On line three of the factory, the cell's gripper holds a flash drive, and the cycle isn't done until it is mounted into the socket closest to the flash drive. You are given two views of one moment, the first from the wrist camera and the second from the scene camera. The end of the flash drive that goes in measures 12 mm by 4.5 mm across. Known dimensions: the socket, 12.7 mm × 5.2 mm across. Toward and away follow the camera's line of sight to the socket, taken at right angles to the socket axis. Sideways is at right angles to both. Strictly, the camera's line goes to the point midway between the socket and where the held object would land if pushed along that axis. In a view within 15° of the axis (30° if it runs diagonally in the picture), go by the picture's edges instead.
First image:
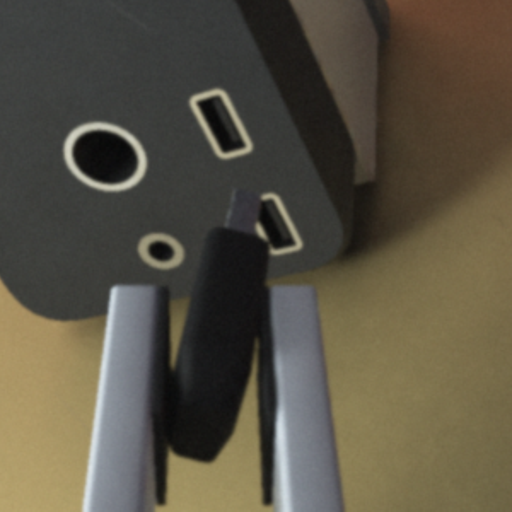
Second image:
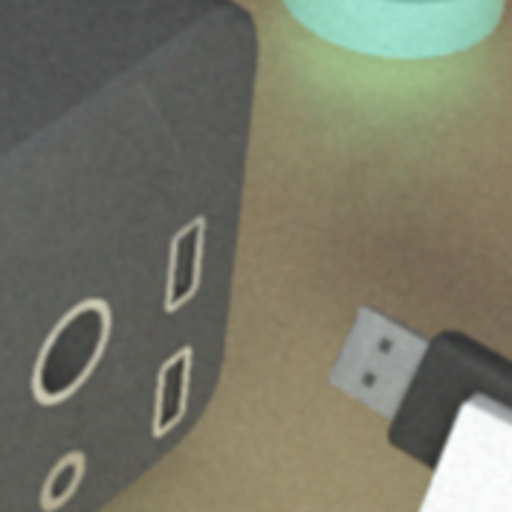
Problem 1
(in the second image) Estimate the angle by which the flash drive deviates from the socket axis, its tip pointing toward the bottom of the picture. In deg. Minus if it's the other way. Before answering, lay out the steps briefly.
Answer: Tip at (350, 342)
10 mm back along its center line: (409, 378)
If it were straight, that would be at (409, 378)
The difference has a component of 0.0 px toward the bottom of the picture
At about 7.27 px/mm, that's 0.0 / 7.27 = 0.0 mm
Its back end leans asin(0.0 / 10) = 0° that way
Answer: 0
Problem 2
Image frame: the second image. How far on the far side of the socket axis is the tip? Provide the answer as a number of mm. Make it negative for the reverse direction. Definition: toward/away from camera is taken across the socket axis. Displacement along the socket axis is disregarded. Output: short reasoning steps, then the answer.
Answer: The second image: tip at (350, 342), socket at (184, 264)
The first image: tip at (241, 218), socket at (221, 124)
Let g be the gap along the axis, d the offset away from the second image's camera, and s the offset downward in the second image
s ≈ -2.4 mm
In the second image it looks 25.2 mm out along the axis: 0.9 g + 0.43 d = 25.2
In the first image it looks 7.1 mm across the axis (right is positive): 0.98 d - 0.17 s = 7.1
Solving: g = 24.7 mm, d = 6.8 mm
Answer: 6.8
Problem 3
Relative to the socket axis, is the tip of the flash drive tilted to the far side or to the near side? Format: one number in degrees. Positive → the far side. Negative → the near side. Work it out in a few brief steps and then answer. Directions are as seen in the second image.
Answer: If it were straight, the flash drive would be seen about 68° from end-on
It's seen about 68° from end-on
Its back end leans 68 - 68 = 0°
Answer: 0
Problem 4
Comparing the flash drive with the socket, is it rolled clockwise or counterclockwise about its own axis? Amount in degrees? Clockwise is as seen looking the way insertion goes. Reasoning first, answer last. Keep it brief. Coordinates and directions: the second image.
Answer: Across its tip, its midline runs from (332, 381) to (368, 304)
Matched to the socket, that would run from (345, 374) to (355, 310)
So it's rolled about 34° clockwise
Answer: 34° clockwise
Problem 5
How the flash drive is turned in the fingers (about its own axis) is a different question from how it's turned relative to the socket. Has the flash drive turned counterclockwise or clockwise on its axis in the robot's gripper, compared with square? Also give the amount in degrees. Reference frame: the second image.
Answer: 10° clockwise
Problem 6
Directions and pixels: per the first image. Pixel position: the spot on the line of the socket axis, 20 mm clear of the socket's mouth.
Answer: (203, 193)
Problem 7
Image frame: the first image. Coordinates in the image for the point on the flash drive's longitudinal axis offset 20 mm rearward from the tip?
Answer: (222, 311)
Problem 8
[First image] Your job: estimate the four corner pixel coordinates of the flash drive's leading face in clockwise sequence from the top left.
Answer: (235, 187), (262, 193), (248, 248), (221, 242)
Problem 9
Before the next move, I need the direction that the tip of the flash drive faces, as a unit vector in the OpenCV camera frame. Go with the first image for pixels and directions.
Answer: [0.16, -0.51, 0.85]
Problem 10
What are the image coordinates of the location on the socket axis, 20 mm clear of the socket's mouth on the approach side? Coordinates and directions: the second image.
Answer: (297, 332)
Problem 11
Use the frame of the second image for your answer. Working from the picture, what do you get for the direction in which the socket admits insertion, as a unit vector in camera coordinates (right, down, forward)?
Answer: [-0.72, -0.40, 0.56]
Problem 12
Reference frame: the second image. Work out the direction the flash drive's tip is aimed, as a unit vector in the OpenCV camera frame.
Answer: [-0.72, -0.40, 0.56]
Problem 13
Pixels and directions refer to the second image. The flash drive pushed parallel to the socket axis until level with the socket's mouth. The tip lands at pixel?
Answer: (210, 260)
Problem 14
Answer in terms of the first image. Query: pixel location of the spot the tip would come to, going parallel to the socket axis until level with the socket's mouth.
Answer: (260, 129)
